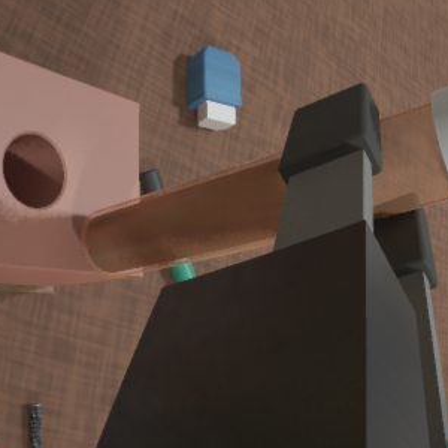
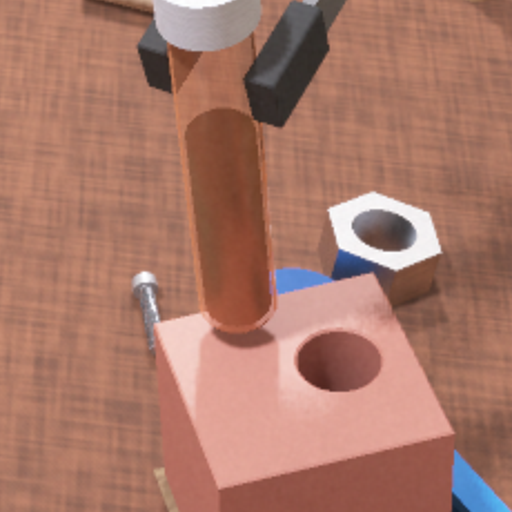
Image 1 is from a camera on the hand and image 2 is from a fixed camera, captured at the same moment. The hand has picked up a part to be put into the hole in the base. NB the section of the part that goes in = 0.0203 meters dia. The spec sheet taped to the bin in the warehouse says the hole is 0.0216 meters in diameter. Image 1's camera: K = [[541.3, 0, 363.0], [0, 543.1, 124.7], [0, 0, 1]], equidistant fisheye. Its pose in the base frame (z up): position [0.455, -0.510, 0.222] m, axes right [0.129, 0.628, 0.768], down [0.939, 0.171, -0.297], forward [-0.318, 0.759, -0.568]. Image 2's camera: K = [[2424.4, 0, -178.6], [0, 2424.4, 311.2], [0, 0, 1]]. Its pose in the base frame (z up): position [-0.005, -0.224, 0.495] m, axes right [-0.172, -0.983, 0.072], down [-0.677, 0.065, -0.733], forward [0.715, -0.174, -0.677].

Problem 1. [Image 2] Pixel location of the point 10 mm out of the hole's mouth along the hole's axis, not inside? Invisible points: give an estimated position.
(339,332)

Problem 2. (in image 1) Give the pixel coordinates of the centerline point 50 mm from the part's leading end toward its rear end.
(237,209)

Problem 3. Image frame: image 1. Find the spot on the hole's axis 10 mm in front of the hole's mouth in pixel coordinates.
(53,162)

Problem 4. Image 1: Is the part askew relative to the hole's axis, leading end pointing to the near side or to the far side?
near side

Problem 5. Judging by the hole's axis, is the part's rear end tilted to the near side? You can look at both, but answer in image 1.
no

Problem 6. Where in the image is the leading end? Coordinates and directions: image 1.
(104,244)

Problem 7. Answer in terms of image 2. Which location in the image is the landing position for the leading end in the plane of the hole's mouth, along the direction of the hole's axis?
(239,324)

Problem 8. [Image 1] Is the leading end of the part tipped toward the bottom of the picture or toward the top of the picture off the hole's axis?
down

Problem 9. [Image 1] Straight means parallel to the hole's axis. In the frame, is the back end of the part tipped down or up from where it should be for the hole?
up

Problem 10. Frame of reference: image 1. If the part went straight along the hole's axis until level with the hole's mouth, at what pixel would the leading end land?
(91,247)

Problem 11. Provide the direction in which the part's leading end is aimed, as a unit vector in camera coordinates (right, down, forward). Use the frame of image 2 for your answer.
[0.19, 0.65, 0.74]

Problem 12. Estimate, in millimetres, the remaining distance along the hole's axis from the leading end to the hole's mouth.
7.0 mm

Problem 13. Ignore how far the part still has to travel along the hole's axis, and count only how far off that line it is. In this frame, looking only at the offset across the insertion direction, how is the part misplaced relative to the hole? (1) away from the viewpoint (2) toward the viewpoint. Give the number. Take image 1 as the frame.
1

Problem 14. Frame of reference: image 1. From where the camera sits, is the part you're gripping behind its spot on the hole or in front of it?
Behind

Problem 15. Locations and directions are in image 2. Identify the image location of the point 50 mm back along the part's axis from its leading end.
(224,175)

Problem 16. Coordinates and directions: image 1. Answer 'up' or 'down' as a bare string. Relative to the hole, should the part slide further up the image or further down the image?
up

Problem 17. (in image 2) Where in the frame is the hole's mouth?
(339,359)

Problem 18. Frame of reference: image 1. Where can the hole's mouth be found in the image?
(35,170)

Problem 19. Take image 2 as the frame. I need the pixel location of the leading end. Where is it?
(238,306)

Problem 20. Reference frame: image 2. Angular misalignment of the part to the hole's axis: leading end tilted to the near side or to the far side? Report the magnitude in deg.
far side, 4.0°

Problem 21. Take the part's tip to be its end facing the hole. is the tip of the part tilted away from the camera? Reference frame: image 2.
yes
